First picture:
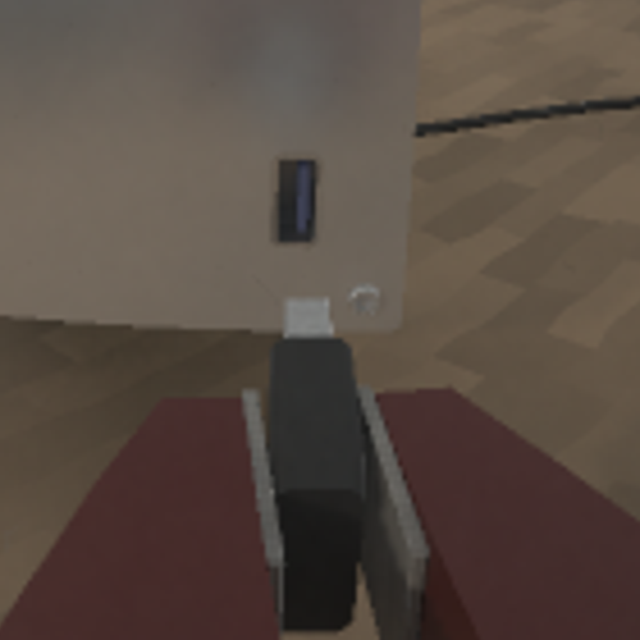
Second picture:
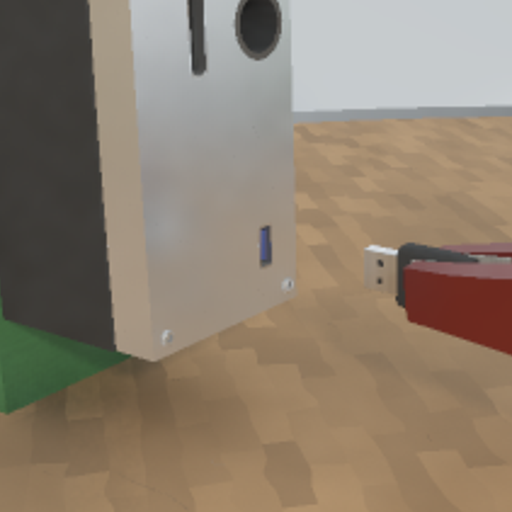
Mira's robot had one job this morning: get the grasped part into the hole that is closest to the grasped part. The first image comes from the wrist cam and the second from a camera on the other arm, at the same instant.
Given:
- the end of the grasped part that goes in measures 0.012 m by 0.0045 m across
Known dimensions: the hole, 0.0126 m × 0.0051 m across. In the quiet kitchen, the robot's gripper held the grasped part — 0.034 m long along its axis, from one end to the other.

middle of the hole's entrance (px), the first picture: (296, 201)
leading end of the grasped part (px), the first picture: (304, 346)
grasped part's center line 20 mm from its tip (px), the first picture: (310, 460)
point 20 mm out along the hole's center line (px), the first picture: (300, 271)
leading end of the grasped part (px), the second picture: (367, 266)
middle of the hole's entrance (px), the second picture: (265, 246)
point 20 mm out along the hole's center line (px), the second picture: (318, 256)
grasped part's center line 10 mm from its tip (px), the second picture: (397, 272)
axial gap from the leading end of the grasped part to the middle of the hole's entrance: 37 mm
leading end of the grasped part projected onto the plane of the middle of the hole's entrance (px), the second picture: (265, 245)
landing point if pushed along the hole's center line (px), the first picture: (296, 200)
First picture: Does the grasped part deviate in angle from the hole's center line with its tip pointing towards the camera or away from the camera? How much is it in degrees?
0°
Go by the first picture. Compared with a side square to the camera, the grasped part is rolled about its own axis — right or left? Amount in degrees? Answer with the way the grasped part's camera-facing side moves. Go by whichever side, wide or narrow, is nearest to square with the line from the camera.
4° right
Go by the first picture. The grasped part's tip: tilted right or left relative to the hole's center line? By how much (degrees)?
0°
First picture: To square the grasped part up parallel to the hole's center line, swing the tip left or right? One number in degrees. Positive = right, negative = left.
0
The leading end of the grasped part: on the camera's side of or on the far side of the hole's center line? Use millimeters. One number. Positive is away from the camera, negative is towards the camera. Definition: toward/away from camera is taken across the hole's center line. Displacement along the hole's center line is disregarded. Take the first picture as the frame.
0
